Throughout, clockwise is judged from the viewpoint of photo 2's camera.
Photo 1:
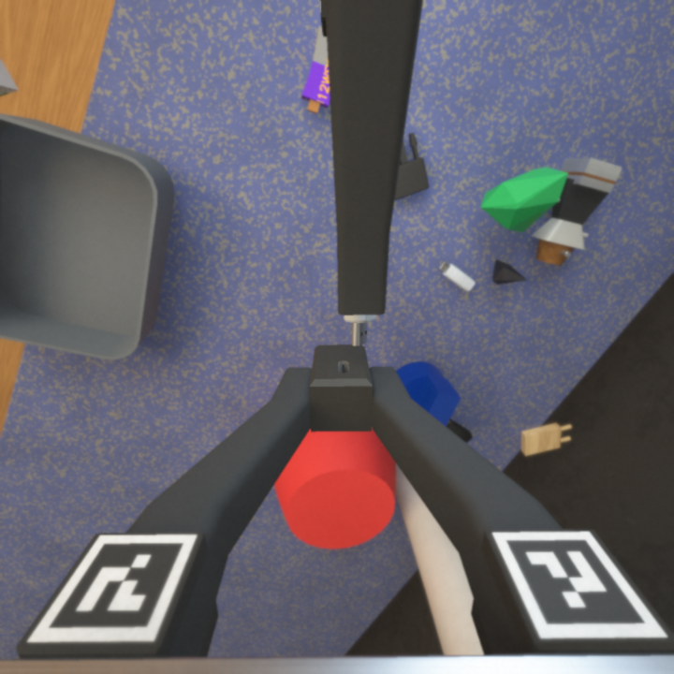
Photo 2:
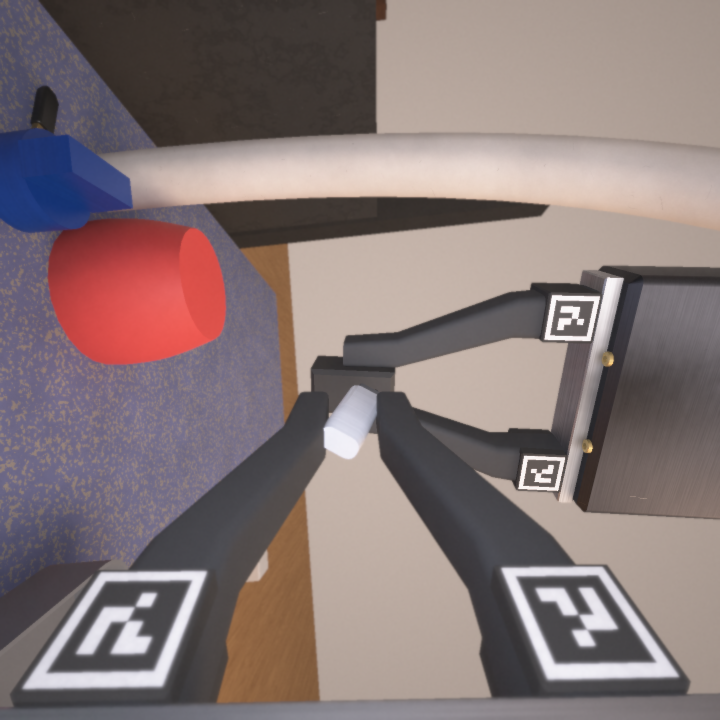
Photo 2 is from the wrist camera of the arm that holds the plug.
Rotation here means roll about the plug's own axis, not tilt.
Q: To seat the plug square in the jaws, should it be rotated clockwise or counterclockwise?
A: Counterclockwise
